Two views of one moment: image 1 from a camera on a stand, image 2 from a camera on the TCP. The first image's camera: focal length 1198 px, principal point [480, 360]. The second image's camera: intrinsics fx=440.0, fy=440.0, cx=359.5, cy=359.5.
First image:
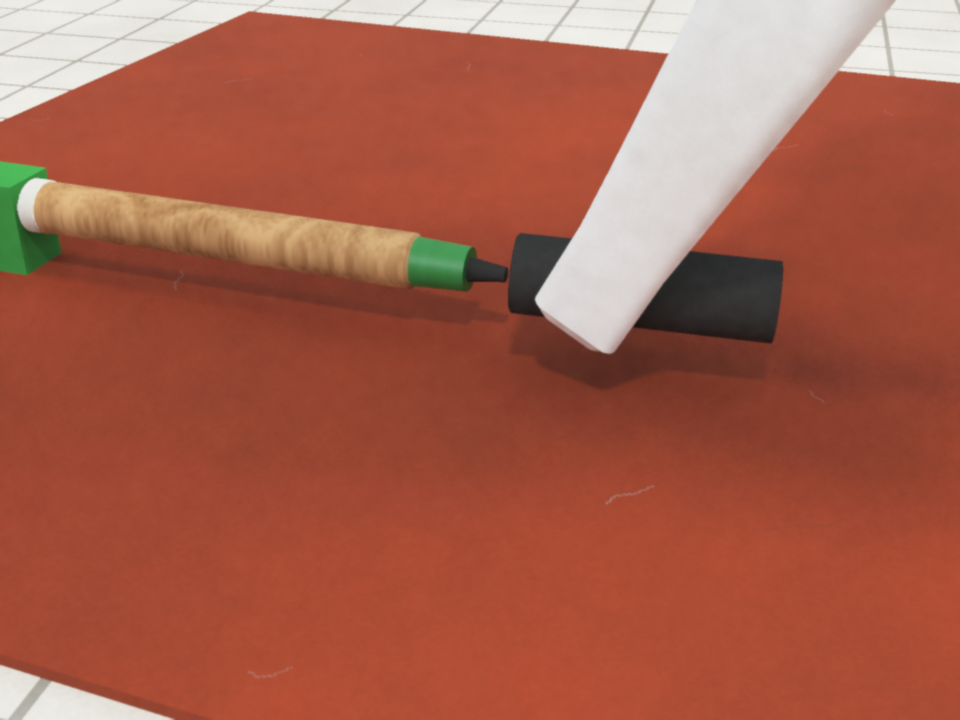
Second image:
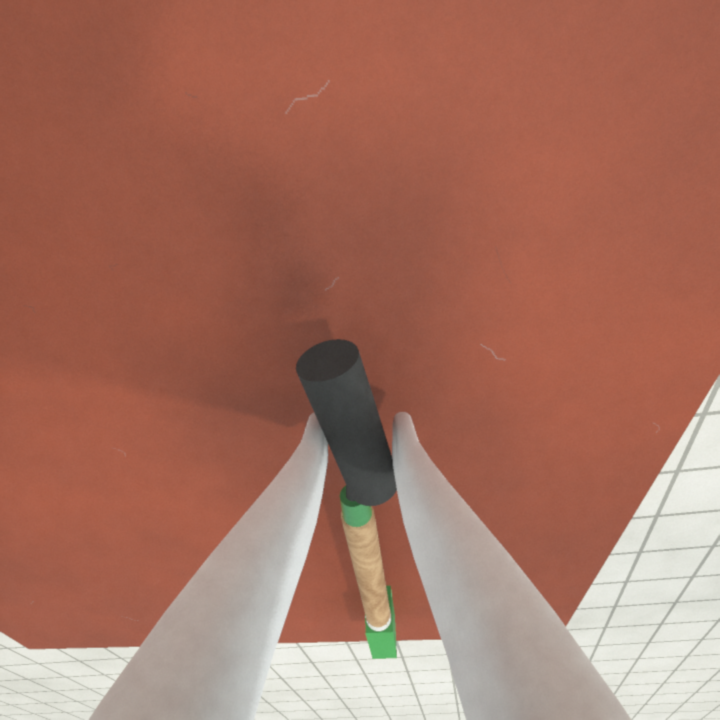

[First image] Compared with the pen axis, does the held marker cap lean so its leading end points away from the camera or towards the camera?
towards

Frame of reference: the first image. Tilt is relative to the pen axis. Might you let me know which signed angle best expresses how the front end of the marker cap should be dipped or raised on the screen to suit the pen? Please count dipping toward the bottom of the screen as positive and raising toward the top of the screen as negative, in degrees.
-2°

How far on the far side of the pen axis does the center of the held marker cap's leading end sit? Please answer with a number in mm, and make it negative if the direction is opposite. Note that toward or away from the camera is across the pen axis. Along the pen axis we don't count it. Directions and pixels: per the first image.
-8

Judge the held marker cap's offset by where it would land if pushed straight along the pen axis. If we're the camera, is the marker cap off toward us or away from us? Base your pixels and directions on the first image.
toward us
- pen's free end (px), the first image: [506, 274]
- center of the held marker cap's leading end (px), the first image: [514, 272]
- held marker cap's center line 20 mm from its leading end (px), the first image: [627, 285]
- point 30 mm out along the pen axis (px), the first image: [668, 298]
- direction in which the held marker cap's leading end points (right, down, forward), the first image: [-0.98, -0.12, 0.14]
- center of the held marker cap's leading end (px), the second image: [374, 484]
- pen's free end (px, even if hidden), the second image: [350, 480]
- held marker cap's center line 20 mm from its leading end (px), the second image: [356, 436]
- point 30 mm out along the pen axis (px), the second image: [336, 409]
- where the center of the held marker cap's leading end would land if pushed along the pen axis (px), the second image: [375, 491]
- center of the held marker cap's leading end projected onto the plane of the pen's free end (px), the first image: [494, 269]
